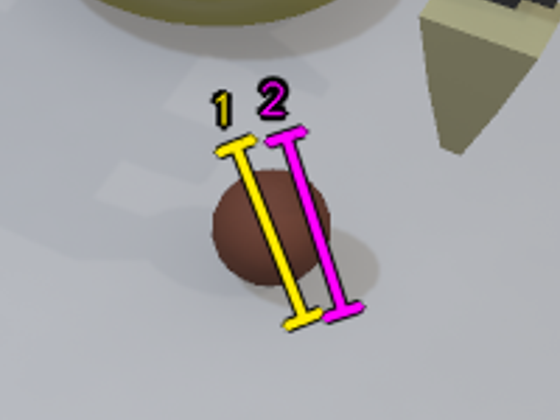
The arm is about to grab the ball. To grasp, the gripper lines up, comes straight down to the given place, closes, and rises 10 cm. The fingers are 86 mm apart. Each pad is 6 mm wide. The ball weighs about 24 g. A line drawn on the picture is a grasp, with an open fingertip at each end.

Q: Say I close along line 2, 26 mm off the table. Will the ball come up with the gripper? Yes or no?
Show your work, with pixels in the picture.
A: Open fingertips: (286, 136) and (343, 312)
Way in: clear.
The fingers overlap it by 13 mm from their tips.
They meet a corner or a slope.
That's too steep for friction to hold.
Answer: No
